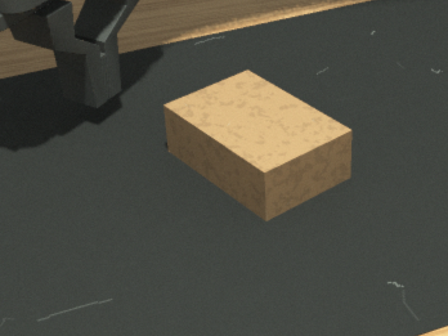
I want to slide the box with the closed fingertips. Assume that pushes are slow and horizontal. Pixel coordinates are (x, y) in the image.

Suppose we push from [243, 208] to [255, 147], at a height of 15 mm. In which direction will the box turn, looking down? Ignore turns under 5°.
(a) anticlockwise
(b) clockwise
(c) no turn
a
